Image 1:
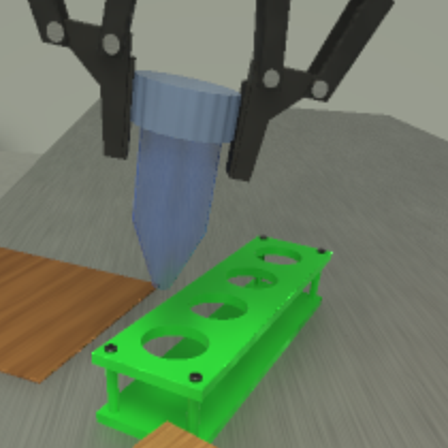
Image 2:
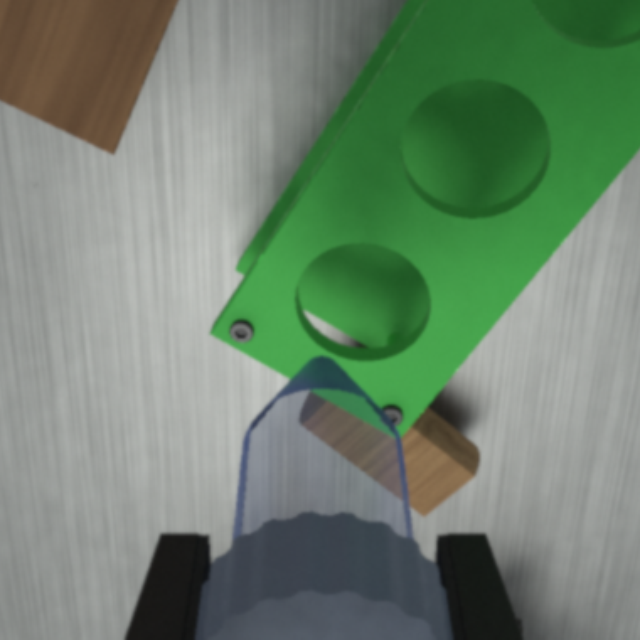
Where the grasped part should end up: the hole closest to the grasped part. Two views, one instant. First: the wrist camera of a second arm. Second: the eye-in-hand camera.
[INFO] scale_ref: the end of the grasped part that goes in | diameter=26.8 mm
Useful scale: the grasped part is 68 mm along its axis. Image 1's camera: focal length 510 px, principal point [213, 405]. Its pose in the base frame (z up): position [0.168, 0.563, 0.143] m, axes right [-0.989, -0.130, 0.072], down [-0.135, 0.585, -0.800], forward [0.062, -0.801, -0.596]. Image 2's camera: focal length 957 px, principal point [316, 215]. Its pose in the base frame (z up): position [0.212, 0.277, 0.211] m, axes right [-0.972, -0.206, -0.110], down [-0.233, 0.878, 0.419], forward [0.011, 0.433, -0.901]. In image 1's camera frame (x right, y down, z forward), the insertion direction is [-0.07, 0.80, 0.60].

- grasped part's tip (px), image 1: [161, 286]
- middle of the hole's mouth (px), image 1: [175, 341]
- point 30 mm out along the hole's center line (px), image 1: [177, 273]
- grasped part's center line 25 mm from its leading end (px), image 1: [170, 221]
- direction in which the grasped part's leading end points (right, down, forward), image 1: [-0.18, 0.78, 0.59]
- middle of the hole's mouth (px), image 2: [362, 303]
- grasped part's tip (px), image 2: [321, 370]
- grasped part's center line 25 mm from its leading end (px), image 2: [322, 458]
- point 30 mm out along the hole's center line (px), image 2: [351, 386]
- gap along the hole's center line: 24.8 mm
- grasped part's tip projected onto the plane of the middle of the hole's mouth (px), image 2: [333, 304]
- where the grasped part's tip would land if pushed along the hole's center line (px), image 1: [160, 341]
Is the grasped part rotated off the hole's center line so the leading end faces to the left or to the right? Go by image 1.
left
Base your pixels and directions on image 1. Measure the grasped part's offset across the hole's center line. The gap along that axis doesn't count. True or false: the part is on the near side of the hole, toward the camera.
True
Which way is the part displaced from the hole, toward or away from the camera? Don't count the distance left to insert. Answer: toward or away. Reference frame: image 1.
toward
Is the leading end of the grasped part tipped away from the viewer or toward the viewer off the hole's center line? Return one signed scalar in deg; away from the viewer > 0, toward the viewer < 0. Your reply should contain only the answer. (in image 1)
1
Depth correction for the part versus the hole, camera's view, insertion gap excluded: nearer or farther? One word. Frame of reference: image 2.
nearer
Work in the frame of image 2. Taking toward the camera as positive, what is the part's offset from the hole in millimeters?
-1.3 mm
